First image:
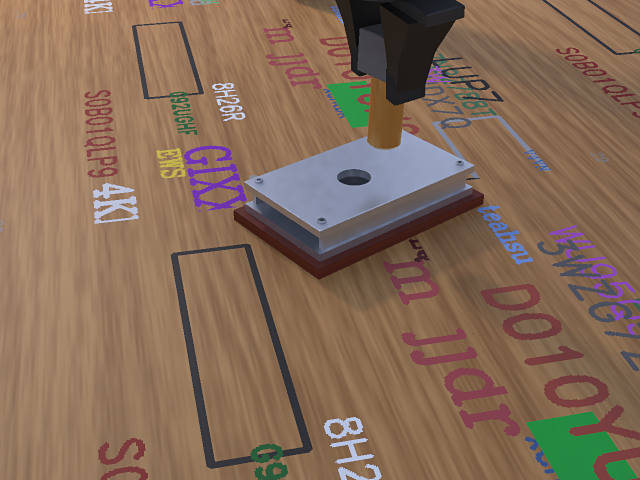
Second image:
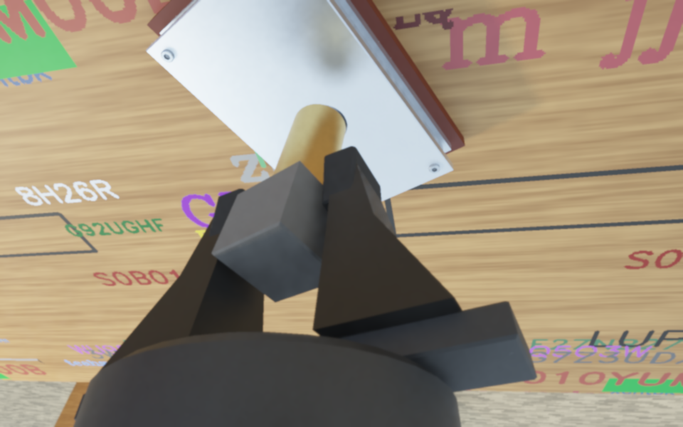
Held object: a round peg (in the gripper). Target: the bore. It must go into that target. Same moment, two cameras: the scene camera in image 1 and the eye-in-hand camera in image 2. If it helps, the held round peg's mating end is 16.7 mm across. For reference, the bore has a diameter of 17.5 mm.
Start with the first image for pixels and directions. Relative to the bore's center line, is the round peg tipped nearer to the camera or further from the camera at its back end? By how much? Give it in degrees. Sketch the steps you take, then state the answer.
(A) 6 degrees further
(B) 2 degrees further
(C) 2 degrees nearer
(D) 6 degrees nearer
Tip at [383, 144]
20 mm back along its center line: [386, 106]
If it were straight, that would be at [385, 106]
The difference has a component of 0.7 px further from the camera
At about 0.86 px/mm, that's 0.7 / 0.86 = 0.8 mm
Its back end leans asin(0.8 / 20) = 2° that way, so its tip points nearer to the camera
Answer: B
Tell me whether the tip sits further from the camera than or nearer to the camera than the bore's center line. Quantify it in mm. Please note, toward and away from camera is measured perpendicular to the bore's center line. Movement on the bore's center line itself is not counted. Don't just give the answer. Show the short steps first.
The first image: tip at [383, 144], bore at [354, 177]
The second image: tip at [320, 124], bore at [324, 124]
Let g be the gap along the axis, d the offset away from the first image's camera, and s the offset to the right in the first image
s ≈ 14.4 mm
In the first image it looks 16.6 mm out along the axis: 0.88 g + 0.48 d - 0.01 s = 16.6
In the second image it looks -1.2 mm across the axis (right is positive): -0.99 d - 0.12 s = -1.2
Solving: g = 19.3 mm, d = -0.5 mm
Answer: 0.5 mm nearer
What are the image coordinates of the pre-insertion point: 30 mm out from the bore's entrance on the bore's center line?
[354, 123]
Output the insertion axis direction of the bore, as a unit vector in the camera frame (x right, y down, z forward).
[0.01, 0.85, 0.53]
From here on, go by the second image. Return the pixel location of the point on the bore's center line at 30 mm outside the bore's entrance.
[312, 180]
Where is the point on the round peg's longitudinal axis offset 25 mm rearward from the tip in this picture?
[305, 175]
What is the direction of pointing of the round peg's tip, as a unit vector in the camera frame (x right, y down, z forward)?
[0.14, -0.70, 0.70]
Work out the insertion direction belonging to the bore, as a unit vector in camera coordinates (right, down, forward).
[0.10, -0.74, 0.67]
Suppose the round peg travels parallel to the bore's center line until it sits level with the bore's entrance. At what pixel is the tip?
[327, 91]
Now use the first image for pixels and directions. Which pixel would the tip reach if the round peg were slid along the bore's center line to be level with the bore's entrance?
[382, 178]
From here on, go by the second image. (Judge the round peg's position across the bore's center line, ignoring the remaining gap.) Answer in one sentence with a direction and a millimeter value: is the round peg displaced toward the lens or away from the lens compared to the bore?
It is displaced 14.4 mm toward the lens.
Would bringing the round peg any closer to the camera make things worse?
Yes
